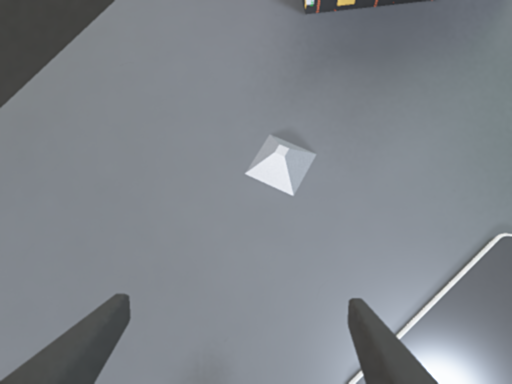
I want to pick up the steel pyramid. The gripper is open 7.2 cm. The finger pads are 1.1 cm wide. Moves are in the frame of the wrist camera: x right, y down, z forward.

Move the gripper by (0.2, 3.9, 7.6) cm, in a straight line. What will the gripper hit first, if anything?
Nothing

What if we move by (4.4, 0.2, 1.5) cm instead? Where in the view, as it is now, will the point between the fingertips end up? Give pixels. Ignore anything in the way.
(359, 302)

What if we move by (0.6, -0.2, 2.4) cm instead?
(255, 288)

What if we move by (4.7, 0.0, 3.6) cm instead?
(354, 286)

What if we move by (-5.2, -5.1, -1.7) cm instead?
(57, 150)

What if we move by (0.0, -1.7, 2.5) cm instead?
(240, 248)

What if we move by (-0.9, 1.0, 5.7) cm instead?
(223, 298)
